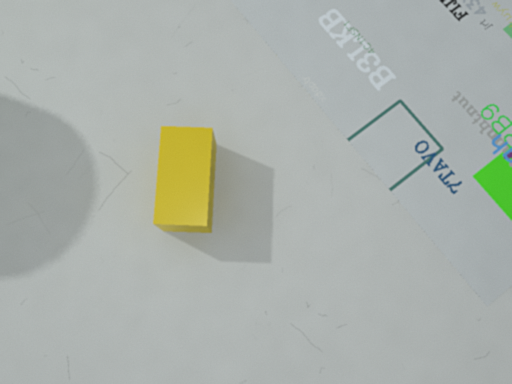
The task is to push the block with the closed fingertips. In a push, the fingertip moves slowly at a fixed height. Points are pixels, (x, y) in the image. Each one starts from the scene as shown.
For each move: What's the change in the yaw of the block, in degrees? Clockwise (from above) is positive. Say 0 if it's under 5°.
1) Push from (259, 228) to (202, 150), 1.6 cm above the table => -15
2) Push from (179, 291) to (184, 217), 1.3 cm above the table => 0
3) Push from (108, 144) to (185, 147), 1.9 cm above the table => 34
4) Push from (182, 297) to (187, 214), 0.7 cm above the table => 0
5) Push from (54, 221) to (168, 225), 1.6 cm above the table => -24
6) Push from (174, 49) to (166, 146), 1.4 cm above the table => -16
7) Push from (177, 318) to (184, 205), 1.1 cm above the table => 0
